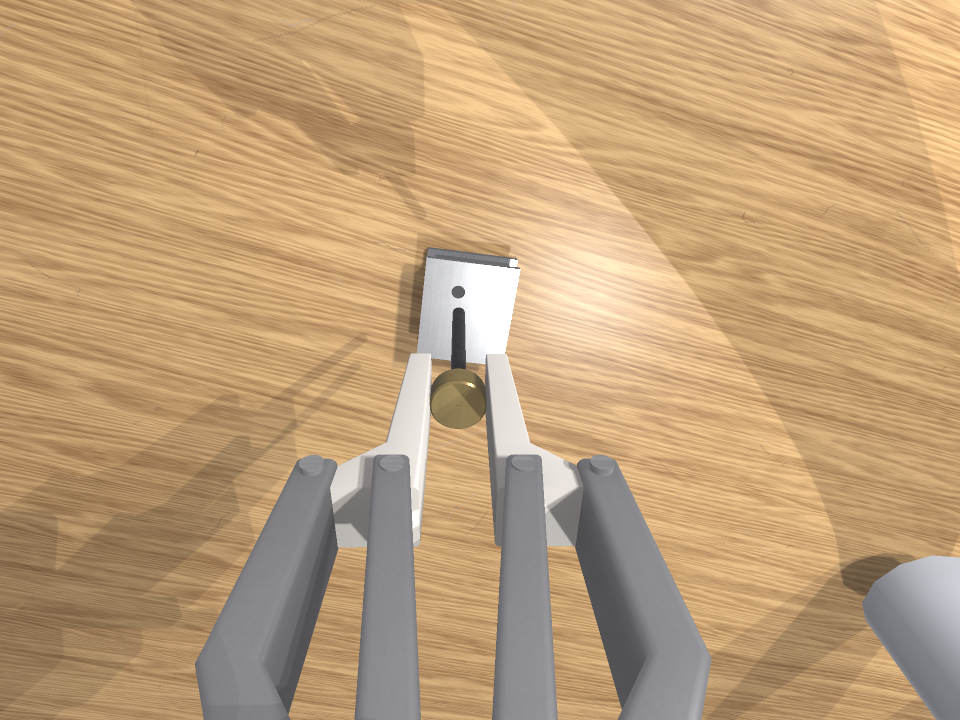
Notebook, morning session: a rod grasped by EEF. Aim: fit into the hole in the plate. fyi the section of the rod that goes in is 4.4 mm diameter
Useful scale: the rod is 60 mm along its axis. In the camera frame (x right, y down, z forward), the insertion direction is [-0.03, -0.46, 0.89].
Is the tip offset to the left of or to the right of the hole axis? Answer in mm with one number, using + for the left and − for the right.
0
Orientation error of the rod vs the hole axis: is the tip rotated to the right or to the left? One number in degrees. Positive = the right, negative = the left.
0
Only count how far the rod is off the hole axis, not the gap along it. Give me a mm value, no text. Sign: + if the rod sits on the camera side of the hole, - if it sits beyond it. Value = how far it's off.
7
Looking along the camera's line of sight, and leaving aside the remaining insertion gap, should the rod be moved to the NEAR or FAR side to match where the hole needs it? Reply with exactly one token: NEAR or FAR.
FAR
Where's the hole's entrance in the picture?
[458, 292]
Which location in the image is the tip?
[458, 313]
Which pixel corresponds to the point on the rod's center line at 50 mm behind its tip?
[458, 386]
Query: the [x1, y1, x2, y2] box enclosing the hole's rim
[451, 285, 465, 298]
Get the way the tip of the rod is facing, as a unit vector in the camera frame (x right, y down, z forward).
[-0.03, -0.46, 0.89]
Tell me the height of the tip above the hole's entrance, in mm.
37 mm
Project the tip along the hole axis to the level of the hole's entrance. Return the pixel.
[458, 276]
